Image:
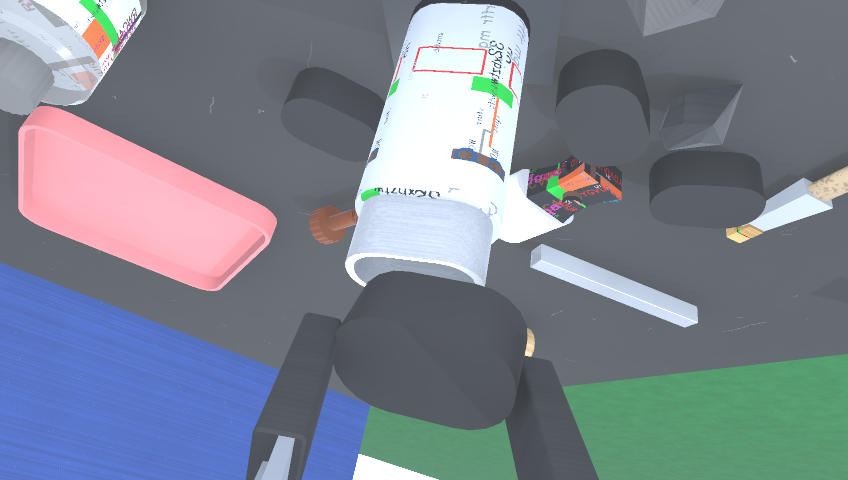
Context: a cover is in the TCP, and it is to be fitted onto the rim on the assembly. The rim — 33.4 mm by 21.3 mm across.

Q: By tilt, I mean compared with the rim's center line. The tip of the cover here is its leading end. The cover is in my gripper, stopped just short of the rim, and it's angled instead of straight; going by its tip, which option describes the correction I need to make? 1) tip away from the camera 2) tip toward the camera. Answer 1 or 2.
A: 2
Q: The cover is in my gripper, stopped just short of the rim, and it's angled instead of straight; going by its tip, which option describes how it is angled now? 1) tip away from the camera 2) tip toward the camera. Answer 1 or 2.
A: 1
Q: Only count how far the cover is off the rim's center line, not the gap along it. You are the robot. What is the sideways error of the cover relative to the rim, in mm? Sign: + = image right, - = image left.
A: +8 mm
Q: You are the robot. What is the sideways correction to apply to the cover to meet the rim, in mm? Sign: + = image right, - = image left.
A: -8 mm
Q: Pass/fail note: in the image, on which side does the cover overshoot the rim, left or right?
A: Right
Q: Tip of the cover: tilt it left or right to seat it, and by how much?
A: Left by 9°
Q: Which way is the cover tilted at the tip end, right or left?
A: Right
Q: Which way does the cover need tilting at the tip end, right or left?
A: Left
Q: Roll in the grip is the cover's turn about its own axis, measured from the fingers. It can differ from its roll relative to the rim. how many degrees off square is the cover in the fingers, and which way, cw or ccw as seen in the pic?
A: 12° ccw
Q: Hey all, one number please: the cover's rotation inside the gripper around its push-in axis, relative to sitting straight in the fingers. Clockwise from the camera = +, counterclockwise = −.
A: -12°
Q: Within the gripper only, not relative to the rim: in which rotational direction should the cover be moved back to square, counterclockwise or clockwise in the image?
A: Clockwise
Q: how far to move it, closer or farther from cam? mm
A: farther, 1 mm
